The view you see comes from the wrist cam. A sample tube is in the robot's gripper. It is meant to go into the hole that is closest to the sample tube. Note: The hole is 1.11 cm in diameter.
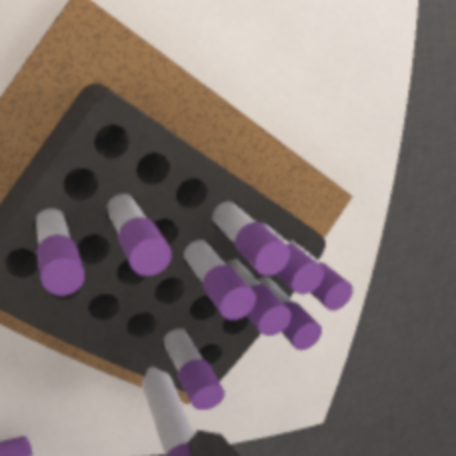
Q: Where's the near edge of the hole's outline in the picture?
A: (137, 313)
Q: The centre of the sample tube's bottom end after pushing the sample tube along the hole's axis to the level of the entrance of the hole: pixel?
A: (137, 336)
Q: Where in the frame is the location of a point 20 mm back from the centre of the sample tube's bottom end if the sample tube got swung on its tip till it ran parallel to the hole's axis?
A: (169, 408)
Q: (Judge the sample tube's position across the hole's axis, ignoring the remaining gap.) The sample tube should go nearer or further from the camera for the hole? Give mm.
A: Nearer, 4 mm.
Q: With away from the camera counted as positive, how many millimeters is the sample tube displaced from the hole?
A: 4 mm
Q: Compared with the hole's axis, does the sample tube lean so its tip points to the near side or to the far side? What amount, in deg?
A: Far side, 8°
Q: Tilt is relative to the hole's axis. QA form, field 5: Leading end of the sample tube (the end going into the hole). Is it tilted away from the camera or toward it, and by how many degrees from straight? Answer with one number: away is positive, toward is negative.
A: 8°
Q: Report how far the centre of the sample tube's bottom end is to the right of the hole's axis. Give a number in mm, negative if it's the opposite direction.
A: -3
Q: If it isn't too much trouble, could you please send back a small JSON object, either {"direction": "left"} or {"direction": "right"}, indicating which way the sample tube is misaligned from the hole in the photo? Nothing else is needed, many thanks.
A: {"direction": "left"}
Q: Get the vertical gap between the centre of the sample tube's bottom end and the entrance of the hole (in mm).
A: 20 mm
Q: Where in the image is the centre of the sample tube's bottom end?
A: (151, 370)
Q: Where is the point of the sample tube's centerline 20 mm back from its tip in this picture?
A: (164, 403)
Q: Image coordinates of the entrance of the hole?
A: (141, 325)
